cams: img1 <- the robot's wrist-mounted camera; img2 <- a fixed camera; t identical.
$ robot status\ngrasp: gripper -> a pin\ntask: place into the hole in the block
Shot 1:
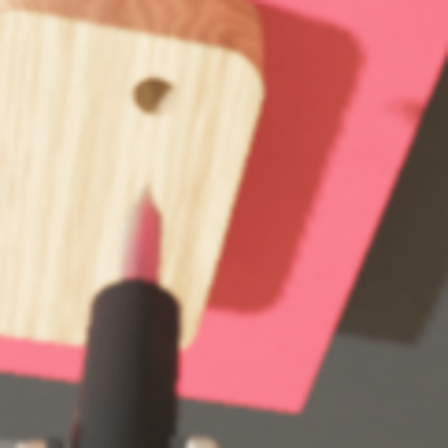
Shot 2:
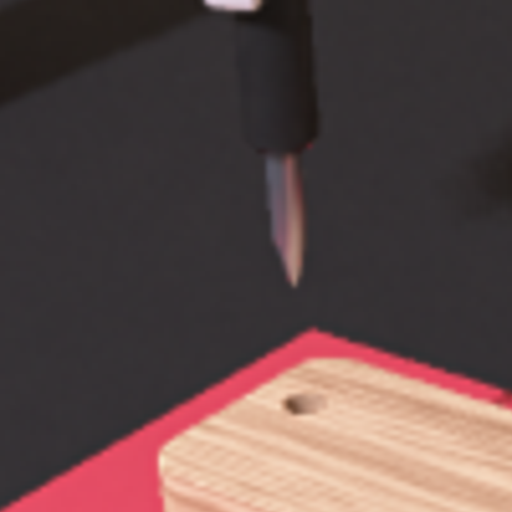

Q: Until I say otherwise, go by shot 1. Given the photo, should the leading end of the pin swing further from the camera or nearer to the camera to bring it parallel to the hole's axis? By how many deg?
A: 0.0°
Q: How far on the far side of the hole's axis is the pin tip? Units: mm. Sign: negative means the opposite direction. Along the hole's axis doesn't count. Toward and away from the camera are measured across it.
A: 0.0
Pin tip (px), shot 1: (147, 184)
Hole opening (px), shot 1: (155, 96)
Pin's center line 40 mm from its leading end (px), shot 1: (127, 415)
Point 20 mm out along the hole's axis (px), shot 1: (147, 182)
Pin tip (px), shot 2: (294, 283)
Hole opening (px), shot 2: (305, 403)
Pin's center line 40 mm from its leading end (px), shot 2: (272, 32)
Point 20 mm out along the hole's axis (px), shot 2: (294, 286)
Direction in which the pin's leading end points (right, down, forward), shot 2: [0.06, 0.91, 0.41]
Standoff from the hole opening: 20.5 mm
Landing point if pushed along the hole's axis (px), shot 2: (305, 403)
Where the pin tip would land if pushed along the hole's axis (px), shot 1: (155, 96)
